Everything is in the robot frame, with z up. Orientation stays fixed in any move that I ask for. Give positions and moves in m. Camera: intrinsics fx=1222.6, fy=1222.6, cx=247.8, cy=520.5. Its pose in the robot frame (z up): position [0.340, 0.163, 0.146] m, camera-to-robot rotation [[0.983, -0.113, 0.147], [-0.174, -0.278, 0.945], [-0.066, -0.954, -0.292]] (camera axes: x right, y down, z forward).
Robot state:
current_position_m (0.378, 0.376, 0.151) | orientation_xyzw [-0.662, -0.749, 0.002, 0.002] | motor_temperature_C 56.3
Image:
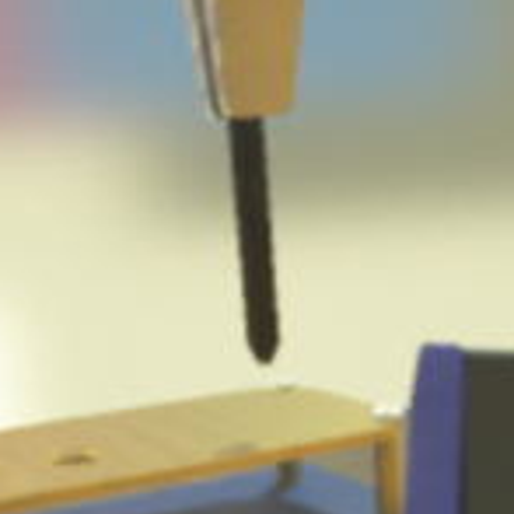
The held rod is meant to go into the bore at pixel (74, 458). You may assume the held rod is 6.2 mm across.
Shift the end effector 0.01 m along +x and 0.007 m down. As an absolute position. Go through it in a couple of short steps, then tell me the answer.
Now at (0.378, 0.376, 0.151)
Move by (0.010, 0.000, -0.007)
x: 0.378 + 0.010 = 0.388
y: 0.376 + 0.000 = 0.376
z: 0.151 - 0.007 = 0.144
Final answer: (0.388, 0.376, 0.144)
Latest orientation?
[-0.662, -0.749, 0.002, 0.002]
